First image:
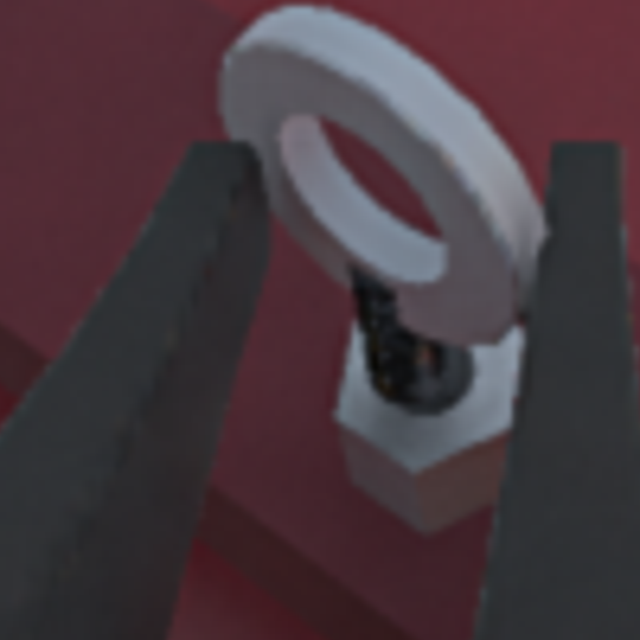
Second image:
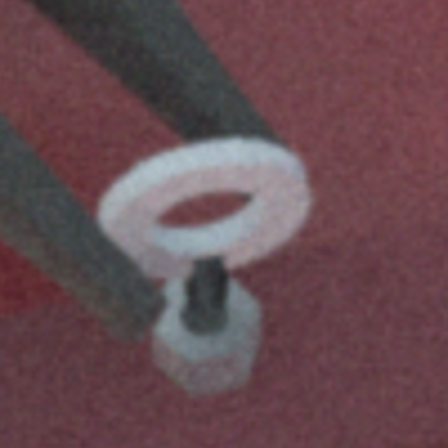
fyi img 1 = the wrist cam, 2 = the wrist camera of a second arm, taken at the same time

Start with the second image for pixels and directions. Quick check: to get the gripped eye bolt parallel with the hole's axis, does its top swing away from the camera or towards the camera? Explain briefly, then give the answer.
If it were straight, the gripped eye bolt would be seen about 31° from end-on
It's seen about 28° from end-on
Its top leans 31 - 28 = 3° towards the camera, so its tip points away from the camera
=> away

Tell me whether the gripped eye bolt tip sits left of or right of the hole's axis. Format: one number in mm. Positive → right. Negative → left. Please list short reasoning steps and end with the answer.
Tip at [206, 296], hole at [204, 314]
Gap along the axis ≈ 1.8 mm
Pushed straight in, it lands at [207, 304]
Its miss has a component of 3.9 px right
Scale that way ≈ 8.86 px/mm
Offset = 3.9 / 8.86 = 0.4 mm
=> +0.4
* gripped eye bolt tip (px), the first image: [407, 370]
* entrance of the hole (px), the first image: [431, 373]
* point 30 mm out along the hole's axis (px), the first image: [381, 85]
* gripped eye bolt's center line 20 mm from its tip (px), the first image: [377, 169]
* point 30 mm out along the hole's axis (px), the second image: [190, 166]
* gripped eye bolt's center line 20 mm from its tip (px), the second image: [204, 205]
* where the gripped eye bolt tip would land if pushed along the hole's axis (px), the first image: [409, 384]
